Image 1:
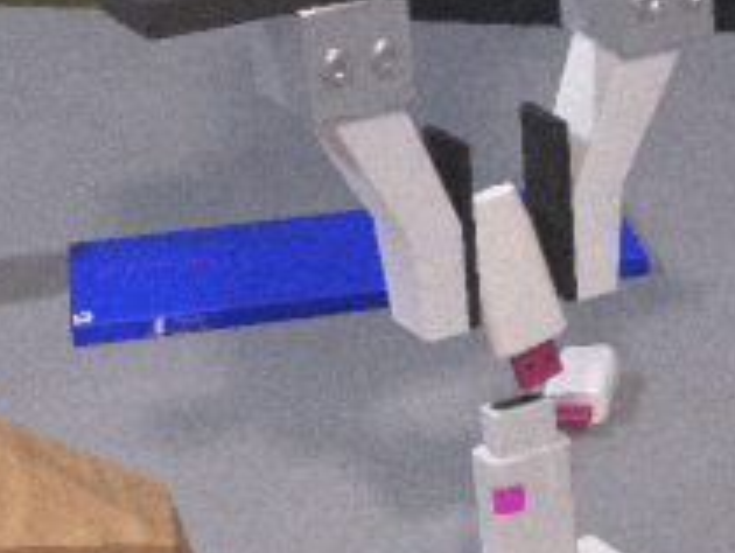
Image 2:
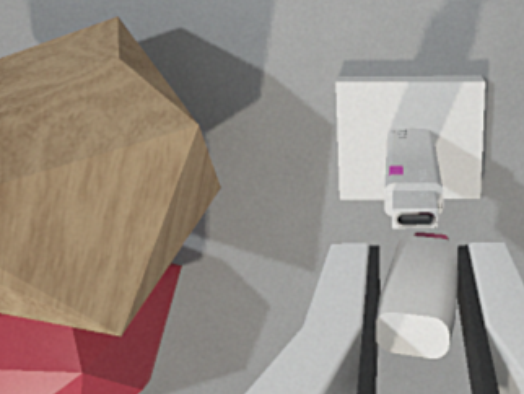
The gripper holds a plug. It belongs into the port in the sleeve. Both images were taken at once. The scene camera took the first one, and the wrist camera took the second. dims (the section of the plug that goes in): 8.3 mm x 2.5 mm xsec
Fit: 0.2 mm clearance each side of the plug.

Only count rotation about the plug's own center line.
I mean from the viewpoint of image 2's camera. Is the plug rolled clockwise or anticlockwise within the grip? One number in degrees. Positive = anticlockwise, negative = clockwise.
-1
